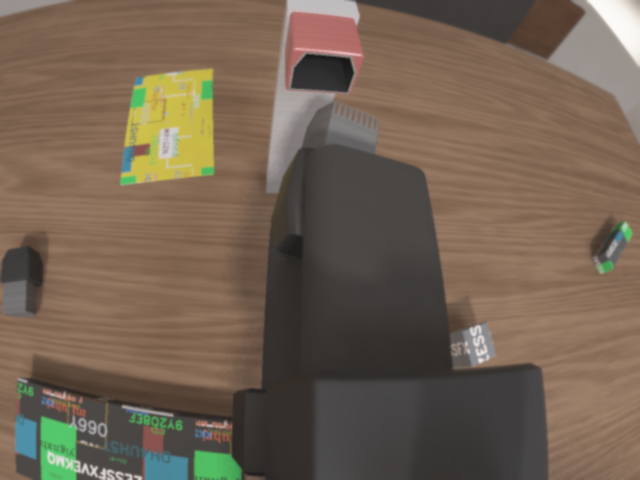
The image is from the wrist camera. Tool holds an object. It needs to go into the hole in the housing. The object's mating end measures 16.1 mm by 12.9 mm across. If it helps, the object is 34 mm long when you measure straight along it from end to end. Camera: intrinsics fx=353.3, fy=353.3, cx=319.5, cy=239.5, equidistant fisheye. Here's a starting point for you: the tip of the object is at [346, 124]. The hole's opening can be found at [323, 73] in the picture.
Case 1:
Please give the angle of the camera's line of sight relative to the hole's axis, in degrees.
43 deg
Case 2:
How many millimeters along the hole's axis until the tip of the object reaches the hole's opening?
18.0 mm
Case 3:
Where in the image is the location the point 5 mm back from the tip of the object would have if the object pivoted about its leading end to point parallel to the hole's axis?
[348, 140]
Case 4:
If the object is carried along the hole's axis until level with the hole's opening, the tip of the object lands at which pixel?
[338, 74]
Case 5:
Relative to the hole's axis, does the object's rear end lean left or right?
Left
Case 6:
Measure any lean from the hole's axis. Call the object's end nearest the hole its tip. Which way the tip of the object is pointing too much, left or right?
It points too much to the right.
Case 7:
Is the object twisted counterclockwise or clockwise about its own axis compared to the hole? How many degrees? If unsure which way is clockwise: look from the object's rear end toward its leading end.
Clockwise, 10 deg
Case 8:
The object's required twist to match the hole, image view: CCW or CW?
CCW
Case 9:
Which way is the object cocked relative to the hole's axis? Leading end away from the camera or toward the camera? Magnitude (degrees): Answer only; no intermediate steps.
Away, 3 deg
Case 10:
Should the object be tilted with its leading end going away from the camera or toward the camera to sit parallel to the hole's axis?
Toward
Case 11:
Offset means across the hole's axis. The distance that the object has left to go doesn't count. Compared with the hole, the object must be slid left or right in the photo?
Left
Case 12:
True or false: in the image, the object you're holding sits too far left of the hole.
False
